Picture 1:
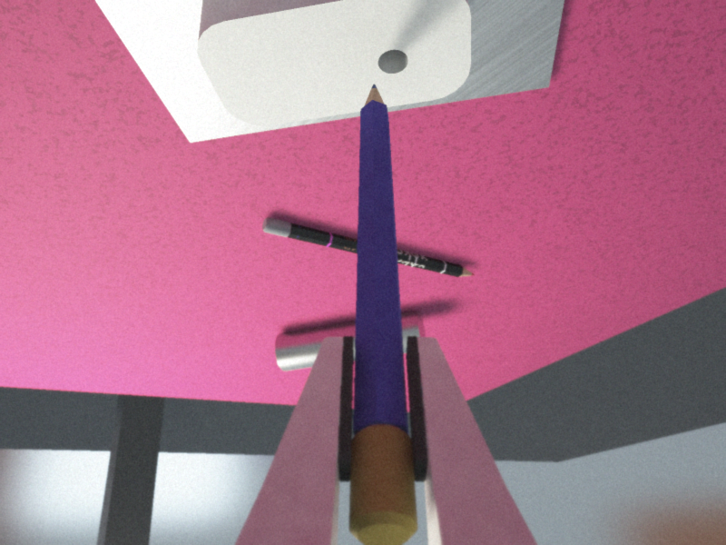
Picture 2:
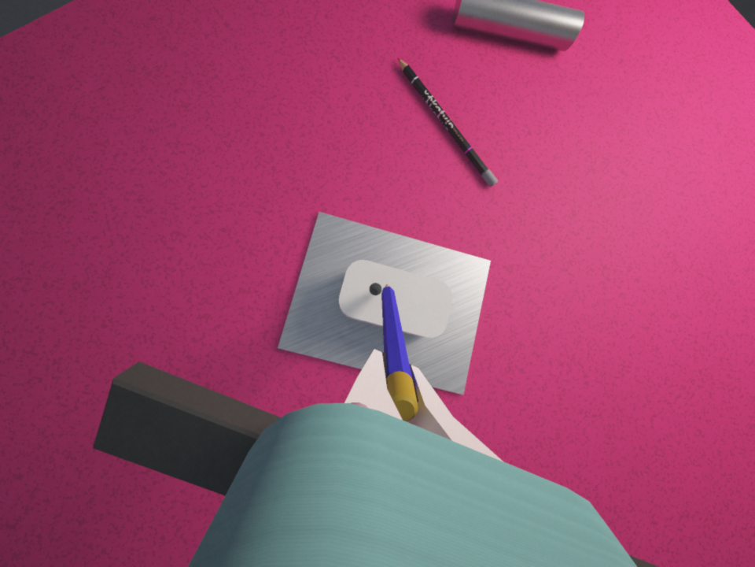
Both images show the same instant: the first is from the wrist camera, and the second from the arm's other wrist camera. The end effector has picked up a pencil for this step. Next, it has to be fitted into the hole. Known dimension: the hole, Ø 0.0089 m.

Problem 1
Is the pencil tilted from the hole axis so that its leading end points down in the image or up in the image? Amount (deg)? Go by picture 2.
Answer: 21.6° up

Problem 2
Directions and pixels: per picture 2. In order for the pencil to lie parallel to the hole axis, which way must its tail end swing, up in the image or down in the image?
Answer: up

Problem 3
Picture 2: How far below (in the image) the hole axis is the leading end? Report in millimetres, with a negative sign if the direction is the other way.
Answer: -2.7
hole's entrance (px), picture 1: (393, 62)
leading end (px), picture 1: (374, 85)
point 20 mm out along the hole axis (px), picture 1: (398, 113)
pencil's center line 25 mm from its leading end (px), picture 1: (375, 122)
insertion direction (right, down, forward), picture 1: [-0.06, -0.89, 0.45]
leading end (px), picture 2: (386, 284)
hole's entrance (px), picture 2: (375, 289)
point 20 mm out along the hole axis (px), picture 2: (378, 285)
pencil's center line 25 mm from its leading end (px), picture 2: (388, 294)
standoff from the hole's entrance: 3.4 mm
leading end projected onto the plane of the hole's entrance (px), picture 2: (386, 285)
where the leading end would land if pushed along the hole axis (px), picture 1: (373, 77)

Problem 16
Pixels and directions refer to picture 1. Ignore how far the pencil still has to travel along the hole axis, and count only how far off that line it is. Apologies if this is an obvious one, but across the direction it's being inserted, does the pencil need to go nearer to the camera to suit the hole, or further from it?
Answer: nearer
